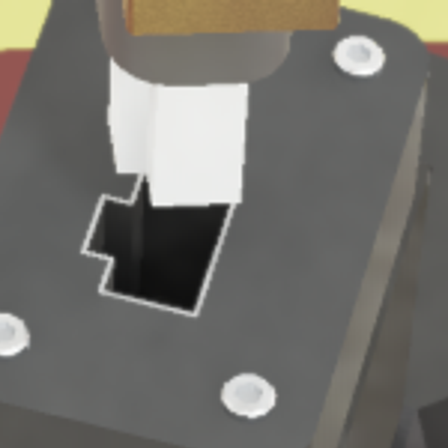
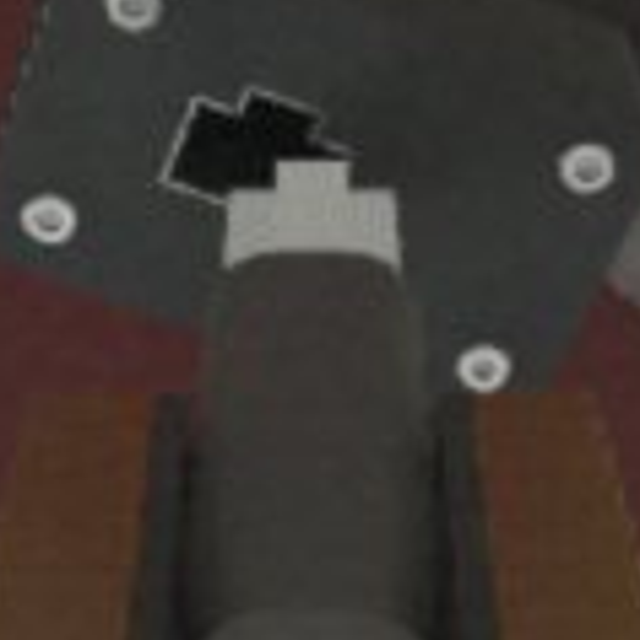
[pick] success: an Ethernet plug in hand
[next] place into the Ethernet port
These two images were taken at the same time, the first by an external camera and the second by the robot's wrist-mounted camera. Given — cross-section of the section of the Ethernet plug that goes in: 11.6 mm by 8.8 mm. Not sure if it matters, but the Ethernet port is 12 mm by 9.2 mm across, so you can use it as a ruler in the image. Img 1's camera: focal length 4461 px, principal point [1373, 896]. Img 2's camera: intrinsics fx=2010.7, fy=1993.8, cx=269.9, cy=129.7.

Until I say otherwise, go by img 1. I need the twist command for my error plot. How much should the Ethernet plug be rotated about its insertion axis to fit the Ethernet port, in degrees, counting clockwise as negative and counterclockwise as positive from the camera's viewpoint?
-21.8°
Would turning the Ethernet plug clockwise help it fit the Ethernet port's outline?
Yes.
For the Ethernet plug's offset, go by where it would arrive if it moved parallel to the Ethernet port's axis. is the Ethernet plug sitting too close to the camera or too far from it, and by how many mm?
too far from the camera, 4 mm
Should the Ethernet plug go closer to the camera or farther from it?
Closer
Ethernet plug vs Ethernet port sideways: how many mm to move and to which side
1 mm, left
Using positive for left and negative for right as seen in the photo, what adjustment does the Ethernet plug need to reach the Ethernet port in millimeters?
+1 mm
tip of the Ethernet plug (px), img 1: [186, 147]
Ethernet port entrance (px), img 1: [168, 243]
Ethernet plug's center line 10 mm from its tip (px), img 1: [190, 62]
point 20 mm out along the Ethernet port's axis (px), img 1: [176, 77]
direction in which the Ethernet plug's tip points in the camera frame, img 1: [-0.25, 0.50, 0.83]
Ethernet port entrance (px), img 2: [257, 167]
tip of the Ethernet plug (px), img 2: [311, 228]
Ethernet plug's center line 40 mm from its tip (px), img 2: [312, 578]
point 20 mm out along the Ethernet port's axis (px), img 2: [250, 302]
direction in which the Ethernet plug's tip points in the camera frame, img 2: [0.02, -0.43, 0.90]
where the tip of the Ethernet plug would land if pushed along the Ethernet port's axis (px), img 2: [311, 186]
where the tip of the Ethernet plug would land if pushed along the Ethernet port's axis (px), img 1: [183, 201]
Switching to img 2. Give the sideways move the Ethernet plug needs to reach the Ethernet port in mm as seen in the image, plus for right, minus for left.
-4 mm
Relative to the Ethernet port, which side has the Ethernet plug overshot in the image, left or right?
Right
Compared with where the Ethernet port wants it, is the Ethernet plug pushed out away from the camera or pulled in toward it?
Pushed out
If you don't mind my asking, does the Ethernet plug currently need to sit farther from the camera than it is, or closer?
closer
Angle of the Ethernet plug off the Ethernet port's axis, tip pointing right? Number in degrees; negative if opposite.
0.0
